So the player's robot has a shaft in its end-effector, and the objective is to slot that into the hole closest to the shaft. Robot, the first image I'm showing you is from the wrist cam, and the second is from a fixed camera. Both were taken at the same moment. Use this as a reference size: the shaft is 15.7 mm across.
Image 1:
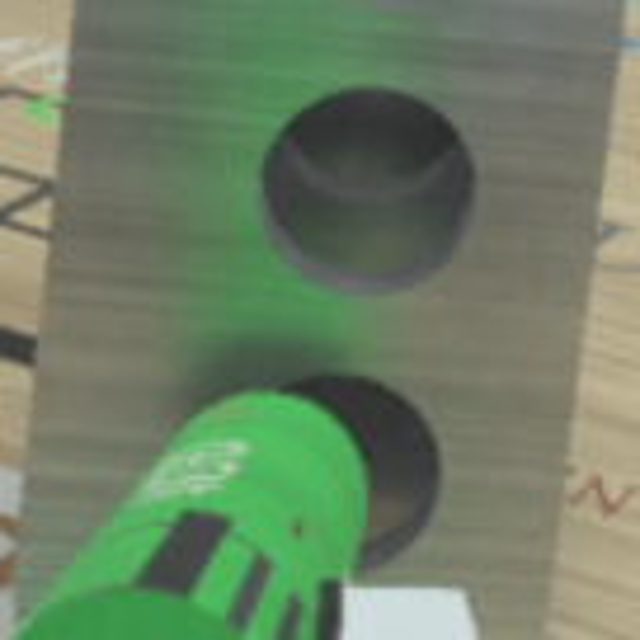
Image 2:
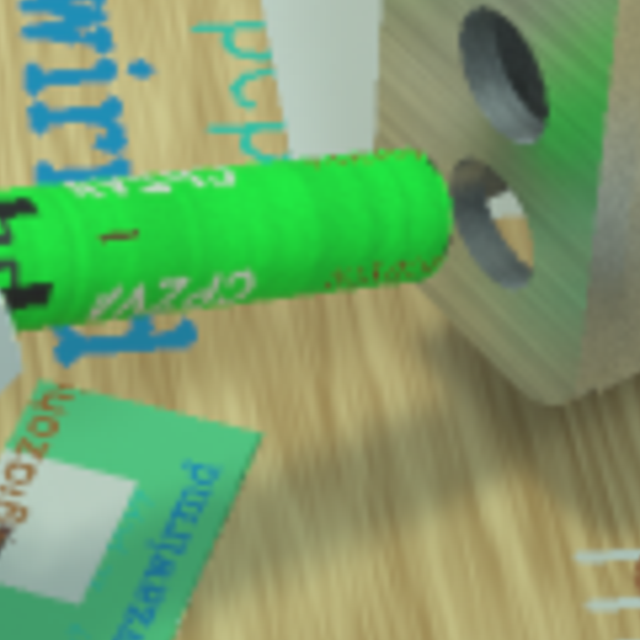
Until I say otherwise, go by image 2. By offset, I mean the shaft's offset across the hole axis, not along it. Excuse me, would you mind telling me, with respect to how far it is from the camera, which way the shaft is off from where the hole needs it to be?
Too far from the camera
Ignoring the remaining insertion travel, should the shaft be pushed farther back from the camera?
No.
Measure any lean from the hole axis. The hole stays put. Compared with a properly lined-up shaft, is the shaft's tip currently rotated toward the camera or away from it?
The tip is rotated 12° away from the camera.
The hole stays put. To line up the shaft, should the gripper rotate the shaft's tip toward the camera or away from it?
Rotate the tip 12° toward the camera.
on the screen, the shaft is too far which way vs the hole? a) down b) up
b
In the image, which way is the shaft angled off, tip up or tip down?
Tip down
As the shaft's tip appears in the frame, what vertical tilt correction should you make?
Tip tilted up
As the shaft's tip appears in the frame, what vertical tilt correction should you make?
Tip tilted up
